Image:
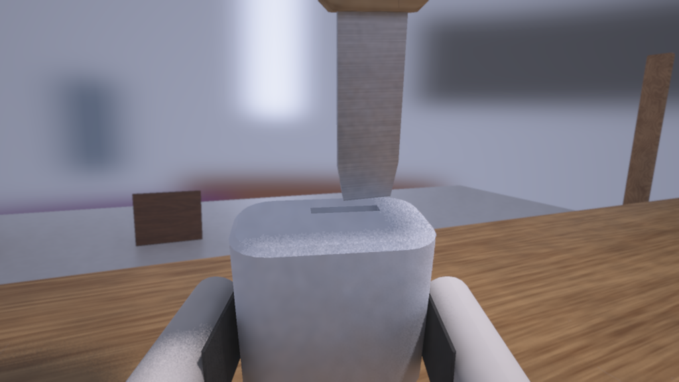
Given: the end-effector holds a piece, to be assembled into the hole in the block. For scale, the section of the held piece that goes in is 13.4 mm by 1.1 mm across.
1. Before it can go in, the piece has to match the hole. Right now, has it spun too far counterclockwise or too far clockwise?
counterclockwise
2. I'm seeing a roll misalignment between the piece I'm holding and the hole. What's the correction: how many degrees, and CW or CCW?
6° CW
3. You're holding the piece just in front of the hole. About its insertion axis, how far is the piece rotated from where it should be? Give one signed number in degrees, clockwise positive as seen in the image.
-6°
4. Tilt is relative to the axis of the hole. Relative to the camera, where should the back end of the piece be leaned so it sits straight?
Away from the camera
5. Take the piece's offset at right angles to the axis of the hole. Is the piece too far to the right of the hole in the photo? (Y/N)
Y
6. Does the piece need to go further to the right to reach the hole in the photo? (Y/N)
N
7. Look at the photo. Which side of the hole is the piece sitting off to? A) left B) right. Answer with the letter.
B
